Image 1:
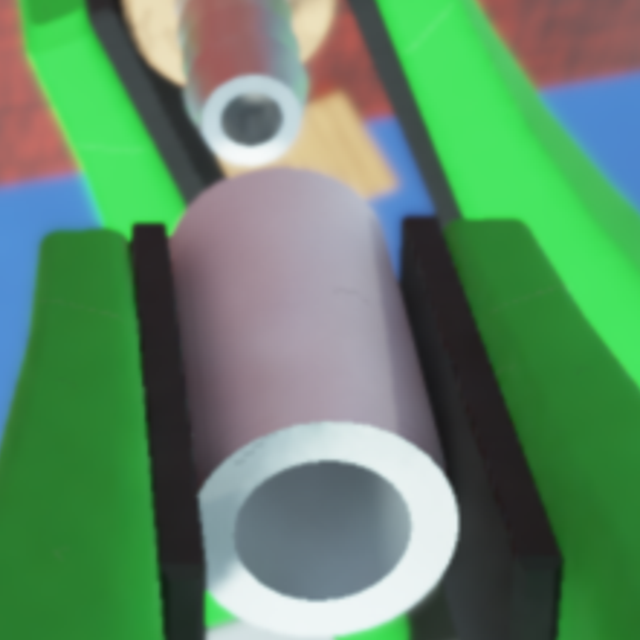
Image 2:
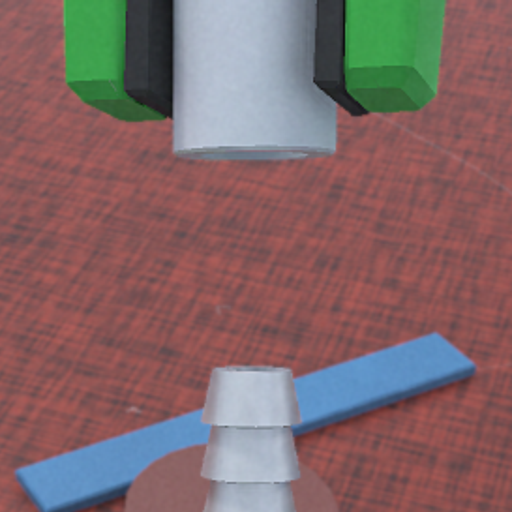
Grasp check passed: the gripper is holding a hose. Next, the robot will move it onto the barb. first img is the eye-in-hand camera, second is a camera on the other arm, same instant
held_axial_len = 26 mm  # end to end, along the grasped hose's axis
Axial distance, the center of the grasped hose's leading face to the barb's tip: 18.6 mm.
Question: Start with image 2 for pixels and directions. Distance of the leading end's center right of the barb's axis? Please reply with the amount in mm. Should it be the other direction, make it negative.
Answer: 0.0
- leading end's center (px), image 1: [276, 261]
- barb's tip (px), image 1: [251, 120]
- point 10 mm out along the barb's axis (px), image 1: [264, 192]
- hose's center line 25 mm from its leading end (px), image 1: [319, 514]
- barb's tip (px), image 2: [251, 369]
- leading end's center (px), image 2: [254, 155]
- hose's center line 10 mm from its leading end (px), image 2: [255, 36]
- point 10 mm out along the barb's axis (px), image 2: [253, 255]
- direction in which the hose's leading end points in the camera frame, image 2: [0.00, 0.99, 0.13]
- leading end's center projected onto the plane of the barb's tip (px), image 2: [251, 369]
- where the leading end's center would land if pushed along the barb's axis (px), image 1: [250, 119]
